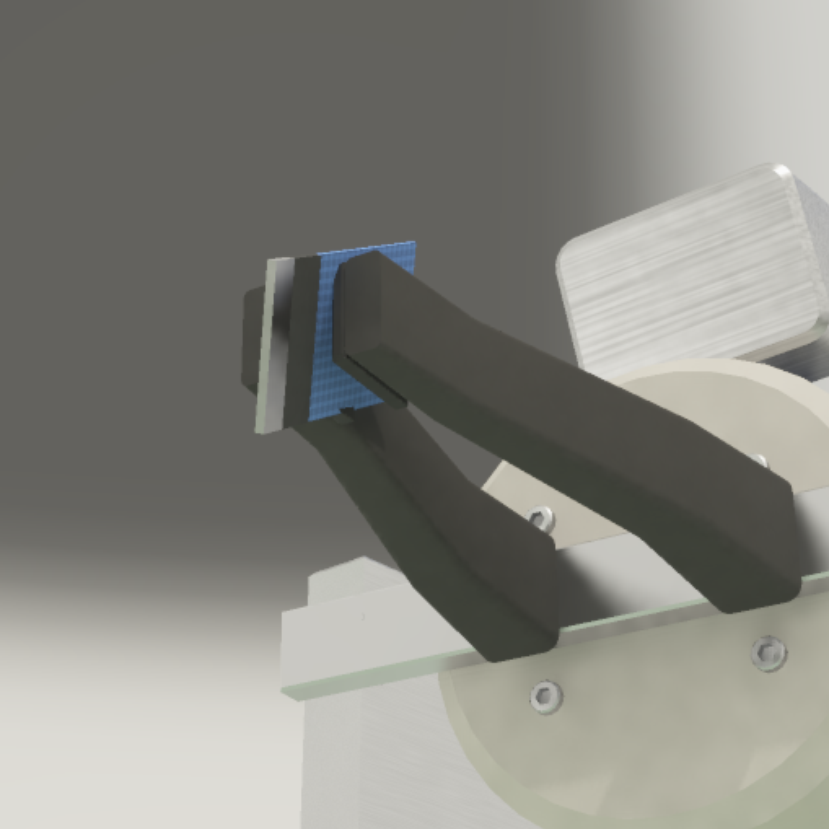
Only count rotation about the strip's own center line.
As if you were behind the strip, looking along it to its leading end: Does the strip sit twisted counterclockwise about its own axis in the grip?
Yes
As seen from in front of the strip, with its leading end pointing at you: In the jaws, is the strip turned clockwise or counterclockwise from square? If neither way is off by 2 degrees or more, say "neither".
Clockwise
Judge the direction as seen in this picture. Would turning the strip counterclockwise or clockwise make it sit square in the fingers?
Counterclockwise
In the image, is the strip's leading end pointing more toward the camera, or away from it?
Toward
